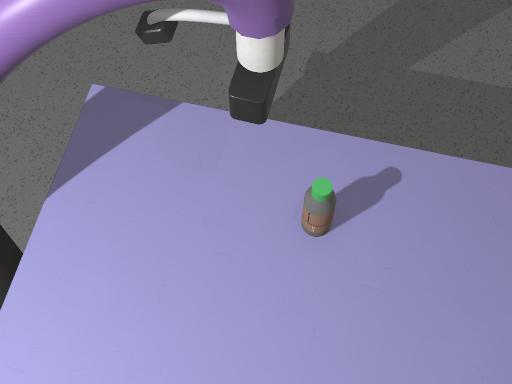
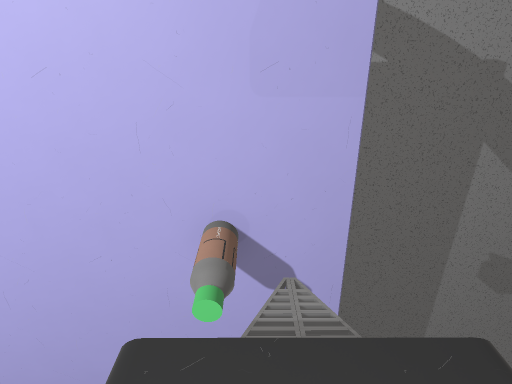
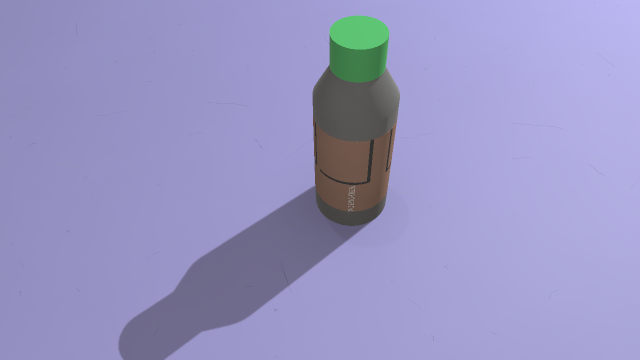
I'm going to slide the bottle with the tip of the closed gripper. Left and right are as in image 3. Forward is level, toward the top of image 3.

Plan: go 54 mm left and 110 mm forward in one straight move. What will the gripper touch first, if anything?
Nothing
